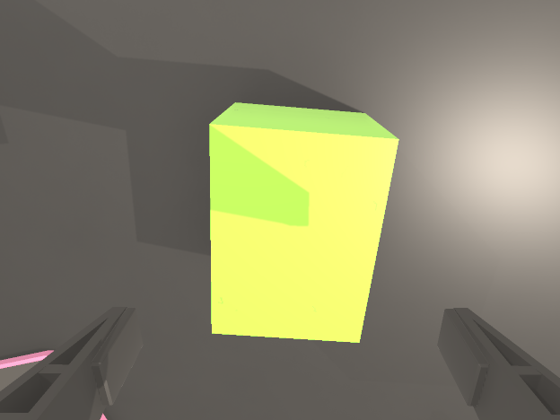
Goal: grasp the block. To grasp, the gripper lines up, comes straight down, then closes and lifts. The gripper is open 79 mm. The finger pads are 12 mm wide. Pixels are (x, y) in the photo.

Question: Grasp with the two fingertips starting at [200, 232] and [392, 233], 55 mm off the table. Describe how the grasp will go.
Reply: It's held firmly, and lifts cleanly.
